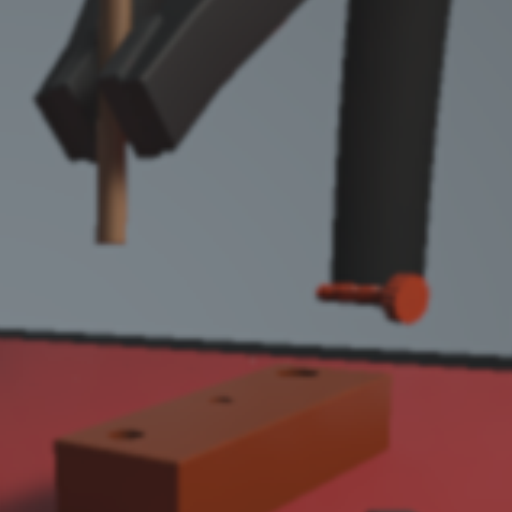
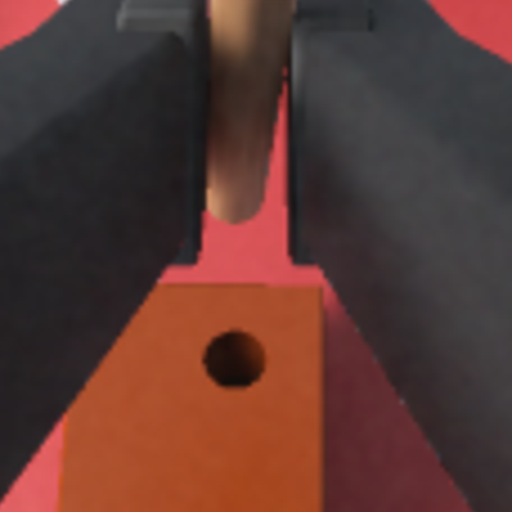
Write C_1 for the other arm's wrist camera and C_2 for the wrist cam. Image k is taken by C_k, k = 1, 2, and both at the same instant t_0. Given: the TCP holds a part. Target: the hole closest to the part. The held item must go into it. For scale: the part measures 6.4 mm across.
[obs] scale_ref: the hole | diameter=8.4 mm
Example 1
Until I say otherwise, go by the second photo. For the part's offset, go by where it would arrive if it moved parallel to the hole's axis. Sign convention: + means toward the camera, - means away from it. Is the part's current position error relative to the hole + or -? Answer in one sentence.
The error is -.
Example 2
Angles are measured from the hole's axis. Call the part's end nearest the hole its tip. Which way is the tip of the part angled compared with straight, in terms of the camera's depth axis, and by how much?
Away from the camera, 7.8°
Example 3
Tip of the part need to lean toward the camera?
Yes
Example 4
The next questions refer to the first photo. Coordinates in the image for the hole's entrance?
(125, 434)
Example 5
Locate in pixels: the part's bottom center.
(110, 243)
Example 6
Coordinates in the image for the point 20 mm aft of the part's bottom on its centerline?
(112, 145)
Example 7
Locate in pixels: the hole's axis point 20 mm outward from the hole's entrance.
(123, 346)
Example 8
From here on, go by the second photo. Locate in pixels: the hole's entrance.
(234, 359)
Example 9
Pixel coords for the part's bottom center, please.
(234, 195)
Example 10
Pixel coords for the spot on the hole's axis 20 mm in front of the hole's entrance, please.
(233, 303)
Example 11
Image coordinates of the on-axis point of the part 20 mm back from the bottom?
(241, 121)
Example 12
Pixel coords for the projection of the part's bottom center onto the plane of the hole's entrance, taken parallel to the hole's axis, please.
(237, 338)
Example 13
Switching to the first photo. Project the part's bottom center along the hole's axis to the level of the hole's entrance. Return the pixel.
(116, 437)
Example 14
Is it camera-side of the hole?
Yes.
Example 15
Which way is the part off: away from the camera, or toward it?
toward
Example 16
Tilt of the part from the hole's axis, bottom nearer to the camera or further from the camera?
Nearer
